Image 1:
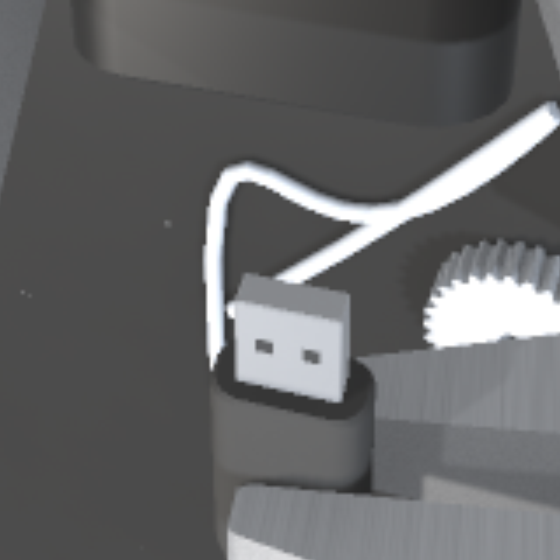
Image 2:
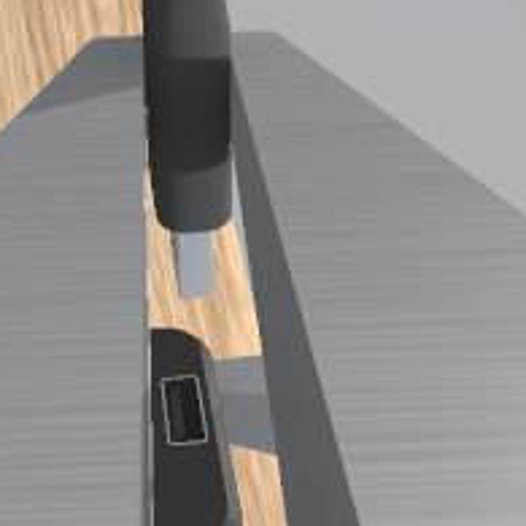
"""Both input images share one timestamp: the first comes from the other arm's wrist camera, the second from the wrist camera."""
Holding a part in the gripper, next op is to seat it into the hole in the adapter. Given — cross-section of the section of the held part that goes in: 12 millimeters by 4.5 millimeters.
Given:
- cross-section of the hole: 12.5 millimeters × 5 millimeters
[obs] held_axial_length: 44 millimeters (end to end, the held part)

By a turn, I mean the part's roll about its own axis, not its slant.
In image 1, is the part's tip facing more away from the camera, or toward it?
toward

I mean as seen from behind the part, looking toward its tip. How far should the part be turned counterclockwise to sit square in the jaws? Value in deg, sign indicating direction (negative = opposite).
-4

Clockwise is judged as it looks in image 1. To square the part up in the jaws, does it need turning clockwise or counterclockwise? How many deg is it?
counterclockwise, 4°

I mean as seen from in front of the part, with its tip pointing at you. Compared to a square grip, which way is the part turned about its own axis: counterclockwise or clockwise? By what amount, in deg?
clockwise, 4°

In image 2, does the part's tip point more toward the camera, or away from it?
away

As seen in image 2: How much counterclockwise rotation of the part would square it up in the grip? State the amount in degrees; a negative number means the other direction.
-4
